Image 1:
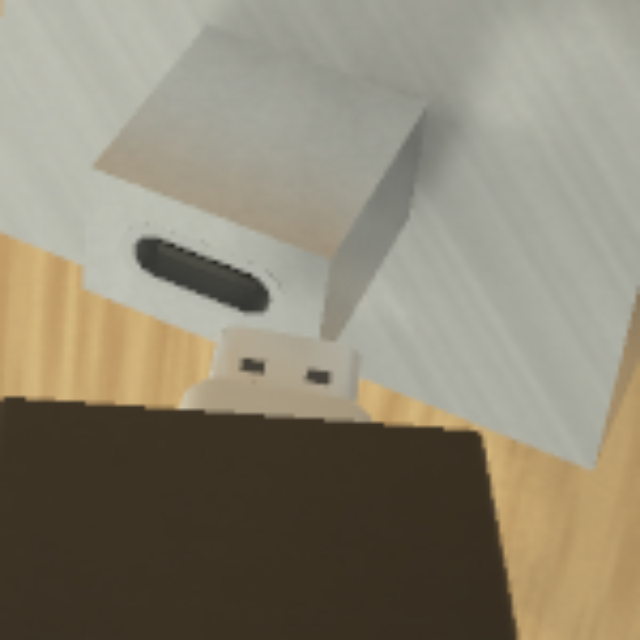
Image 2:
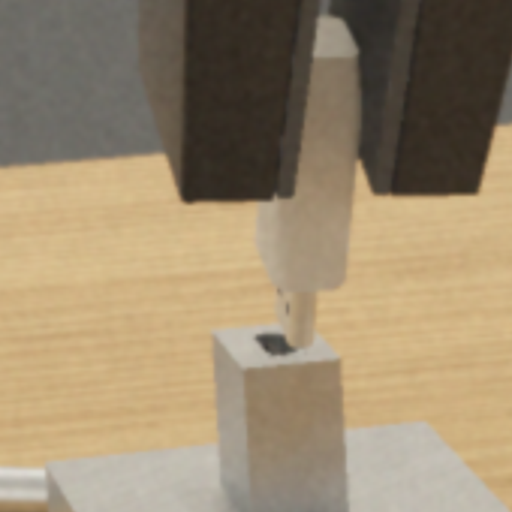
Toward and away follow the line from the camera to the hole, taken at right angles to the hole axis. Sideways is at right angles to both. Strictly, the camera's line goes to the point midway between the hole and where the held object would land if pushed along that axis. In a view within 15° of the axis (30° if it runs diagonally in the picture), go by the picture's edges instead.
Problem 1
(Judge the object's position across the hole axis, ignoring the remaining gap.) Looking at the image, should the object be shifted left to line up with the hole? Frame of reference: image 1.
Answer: Yes
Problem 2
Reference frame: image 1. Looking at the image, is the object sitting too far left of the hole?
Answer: No
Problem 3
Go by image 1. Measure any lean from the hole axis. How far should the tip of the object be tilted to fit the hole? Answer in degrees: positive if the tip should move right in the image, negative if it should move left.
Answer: +15°
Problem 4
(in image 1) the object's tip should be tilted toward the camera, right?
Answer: yes
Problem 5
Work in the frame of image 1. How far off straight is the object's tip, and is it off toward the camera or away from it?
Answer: 9°, away from the camera
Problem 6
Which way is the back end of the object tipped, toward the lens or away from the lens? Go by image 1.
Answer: Toward the lens
